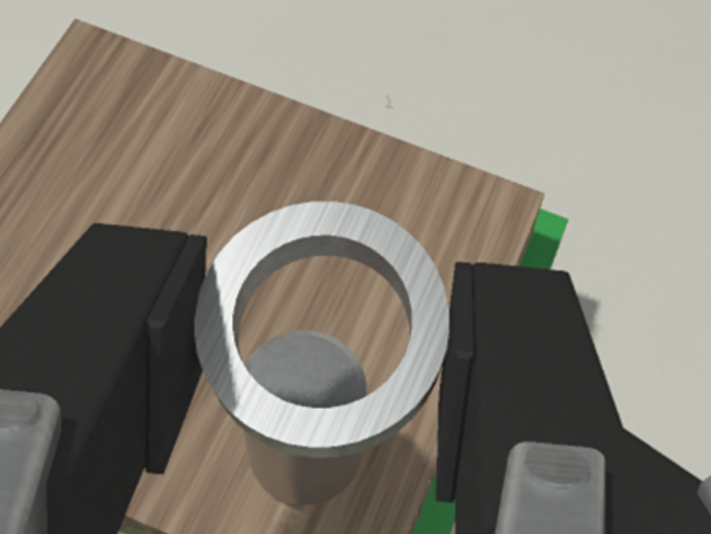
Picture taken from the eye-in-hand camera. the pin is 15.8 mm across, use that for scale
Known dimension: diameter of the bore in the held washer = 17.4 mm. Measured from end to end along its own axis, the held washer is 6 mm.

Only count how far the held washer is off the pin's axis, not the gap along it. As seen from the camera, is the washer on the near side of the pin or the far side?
near
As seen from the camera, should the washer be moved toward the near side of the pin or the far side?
far
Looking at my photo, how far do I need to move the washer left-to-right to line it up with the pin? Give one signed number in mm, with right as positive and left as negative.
-3 mm
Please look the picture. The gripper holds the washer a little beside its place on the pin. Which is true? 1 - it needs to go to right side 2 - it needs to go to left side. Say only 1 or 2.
2
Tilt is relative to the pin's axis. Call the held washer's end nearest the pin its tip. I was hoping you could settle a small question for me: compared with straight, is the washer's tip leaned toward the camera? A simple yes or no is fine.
No
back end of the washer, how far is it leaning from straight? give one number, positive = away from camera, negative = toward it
-8°
